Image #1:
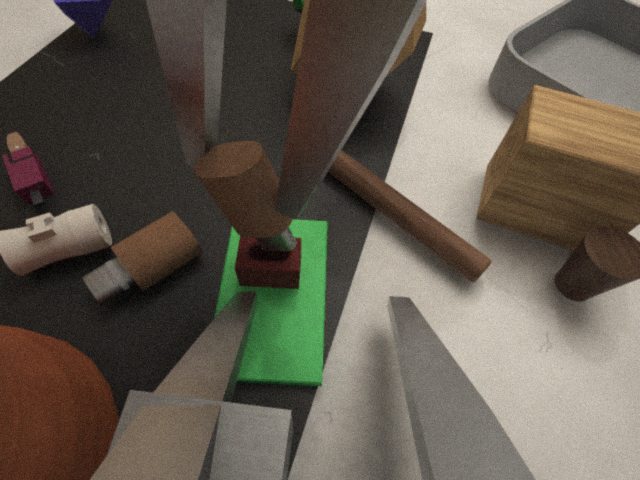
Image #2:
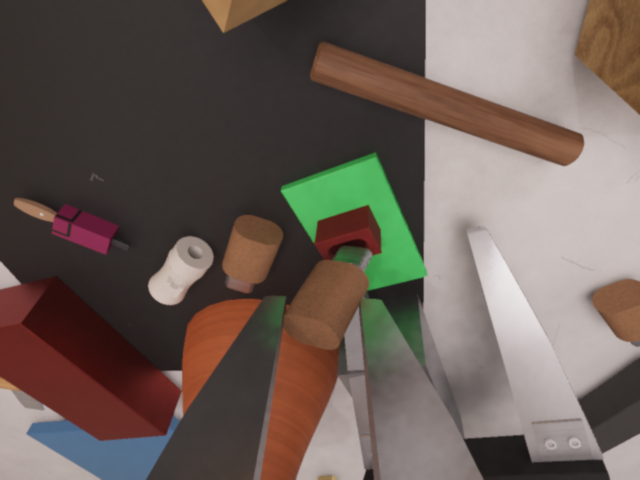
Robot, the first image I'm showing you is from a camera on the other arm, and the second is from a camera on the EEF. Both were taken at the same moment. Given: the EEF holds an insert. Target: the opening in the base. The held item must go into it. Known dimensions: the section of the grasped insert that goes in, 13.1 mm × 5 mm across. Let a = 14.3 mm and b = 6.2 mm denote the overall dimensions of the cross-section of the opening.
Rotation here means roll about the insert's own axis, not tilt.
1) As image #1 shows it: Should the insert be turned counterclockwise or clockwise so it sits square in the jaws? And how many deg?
clockwise, 16.6°
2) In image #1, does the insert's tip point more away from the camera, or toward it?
away
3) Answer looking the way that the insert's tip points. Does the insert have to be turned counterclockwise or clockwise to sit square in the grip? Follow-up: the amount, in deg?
clockwise, 16.6°
